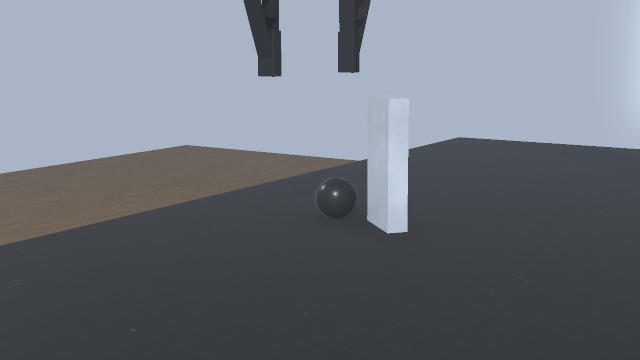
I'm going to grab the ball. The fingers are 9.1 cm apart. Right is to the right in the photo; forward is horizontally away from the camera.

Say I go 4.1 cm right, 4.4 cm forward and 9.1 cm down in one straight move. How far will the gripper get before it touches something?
All the way
